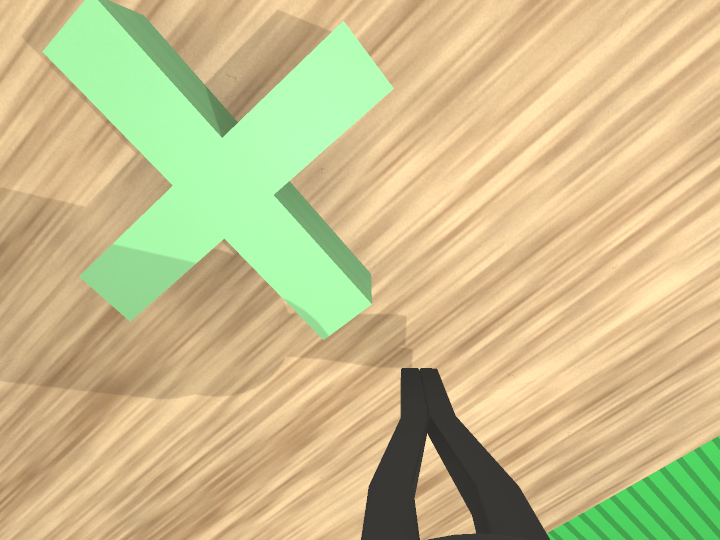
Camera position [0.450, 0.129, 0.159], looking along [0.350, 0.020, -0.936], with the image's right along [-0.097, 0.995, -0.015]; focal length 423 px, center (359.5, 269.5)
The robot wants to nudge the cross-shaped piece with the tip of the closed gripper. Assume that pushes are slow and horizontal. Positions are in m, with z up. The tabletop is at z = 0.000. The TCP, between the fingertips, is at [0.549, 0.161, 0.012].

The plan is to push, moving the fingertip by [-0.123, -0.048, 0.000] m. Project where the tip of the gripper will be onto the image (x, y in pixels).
[322, 23]

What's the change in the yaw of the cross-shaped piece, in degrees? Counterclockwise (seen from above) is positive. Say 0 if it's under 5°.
51
